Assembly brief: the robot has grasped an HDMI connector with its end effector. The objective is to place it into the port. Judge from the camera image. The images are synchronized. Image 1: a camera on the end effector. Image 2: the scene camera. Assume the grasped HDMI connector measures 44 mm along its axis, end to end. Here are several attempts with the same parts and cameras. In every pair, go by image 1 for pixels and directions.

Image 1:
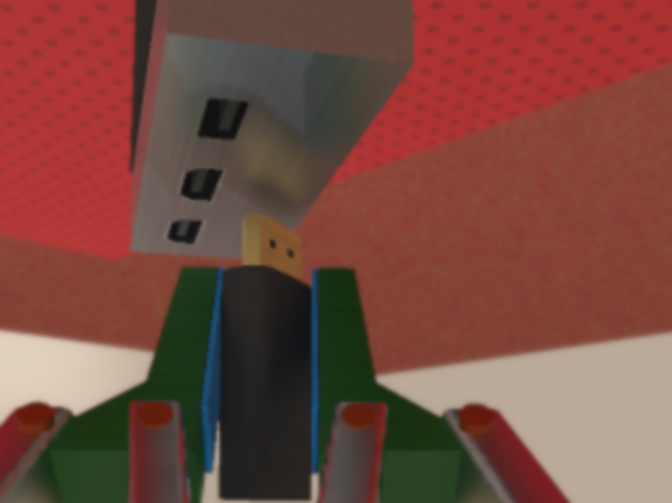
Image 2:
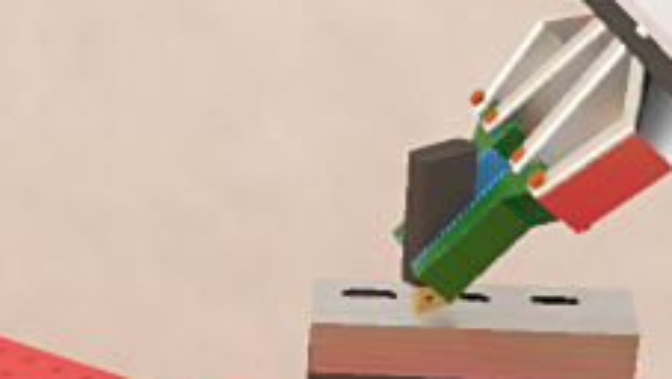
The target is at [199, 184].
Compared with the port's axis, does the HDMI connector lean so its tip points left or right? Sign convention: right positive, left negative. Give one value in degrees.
0.0
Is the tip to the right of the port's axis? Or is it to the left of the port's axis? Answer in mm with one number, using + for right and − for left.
11
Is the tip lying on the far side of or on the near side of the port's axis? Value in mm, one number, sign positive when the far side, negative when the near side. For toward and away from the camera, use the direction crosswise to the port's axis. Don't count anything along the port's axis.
10
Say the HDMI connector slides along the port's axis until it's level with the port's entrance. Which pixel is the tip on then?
[269, 208]

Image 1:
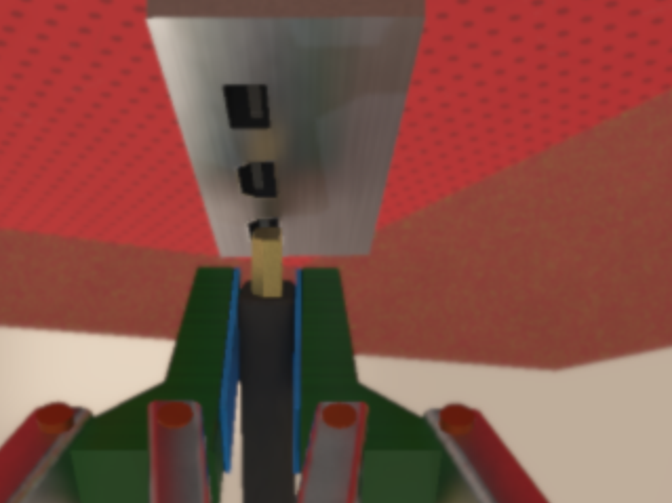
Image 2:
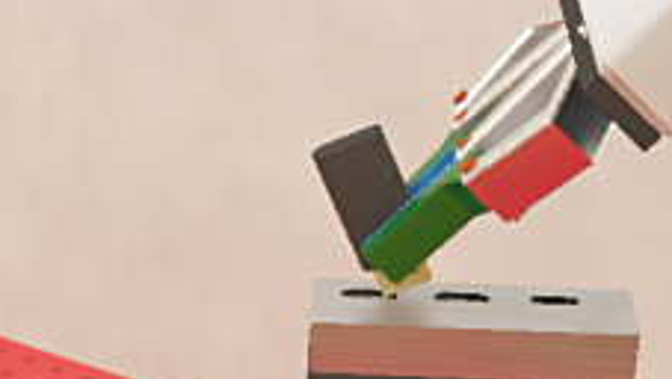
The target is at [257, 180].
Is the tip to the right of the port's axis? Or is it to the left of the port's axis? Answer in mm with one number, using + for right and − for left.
1
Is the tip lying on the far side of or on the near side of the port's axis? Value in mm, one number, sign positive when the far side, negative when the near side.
14
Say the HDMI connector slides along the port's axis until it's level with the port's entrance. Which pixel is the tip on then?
[266, 212]

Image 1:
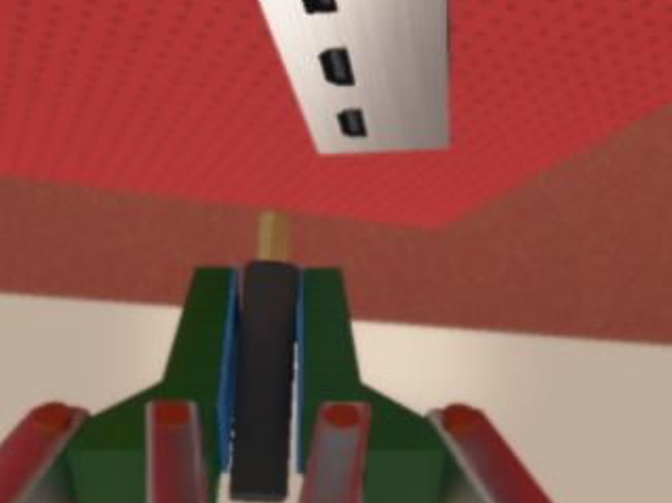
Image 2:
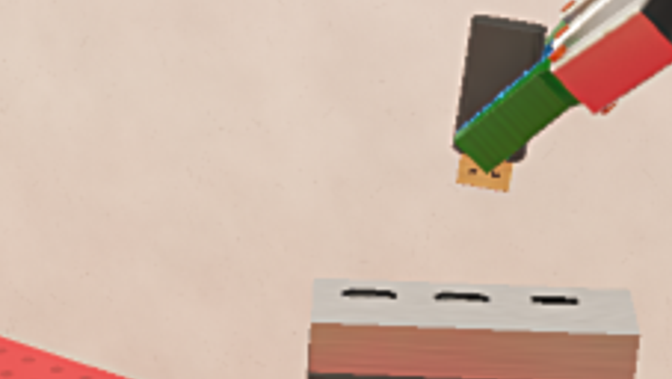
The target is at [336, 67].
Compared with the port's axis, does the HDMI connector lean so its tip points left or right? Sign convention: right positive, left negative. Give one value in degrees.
2.8
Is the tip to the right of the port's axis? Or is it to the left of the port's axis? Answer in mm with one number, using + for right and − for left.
-10
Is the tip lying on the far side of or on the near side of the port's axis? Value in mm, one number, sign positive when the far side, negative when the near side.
-2
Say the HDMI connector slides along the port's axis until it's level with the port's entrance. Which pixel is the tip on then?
[275, 60]
